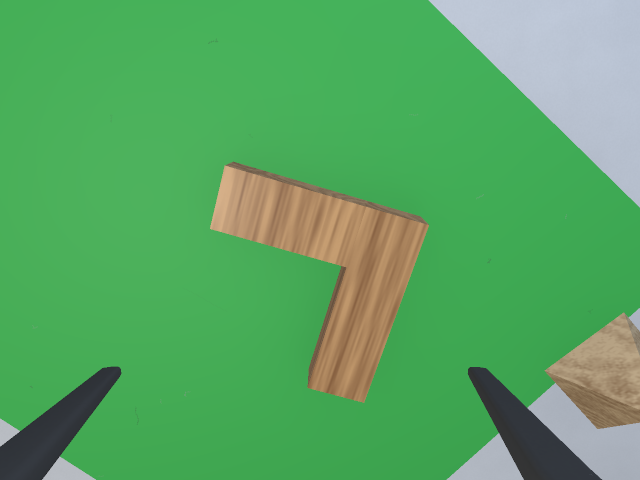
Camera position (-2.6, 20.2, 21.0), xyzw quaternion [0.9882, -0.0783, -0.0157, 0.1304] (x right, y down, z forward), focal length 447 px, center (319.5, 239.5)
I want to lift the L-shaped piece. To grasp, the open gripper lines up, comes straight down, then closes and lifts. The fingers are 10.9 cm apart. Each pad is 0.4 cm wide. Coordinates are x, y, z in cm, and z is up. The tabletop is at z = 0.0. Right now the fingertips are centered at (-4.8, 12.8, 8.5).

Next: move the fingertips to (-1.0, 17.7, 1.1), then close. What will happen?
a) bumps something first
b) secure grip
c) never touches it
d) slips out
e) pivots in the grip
a

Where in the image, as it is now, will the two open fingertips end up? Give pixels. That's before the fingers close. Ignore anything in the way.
(247, 171) and (494, 170)

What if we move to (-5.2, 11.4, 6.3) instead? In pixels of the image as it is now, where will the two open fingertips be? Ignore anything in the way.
(144, 373) and (439, 374)

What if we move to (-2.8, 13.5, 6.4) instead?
(195, 313) and (504, 313)
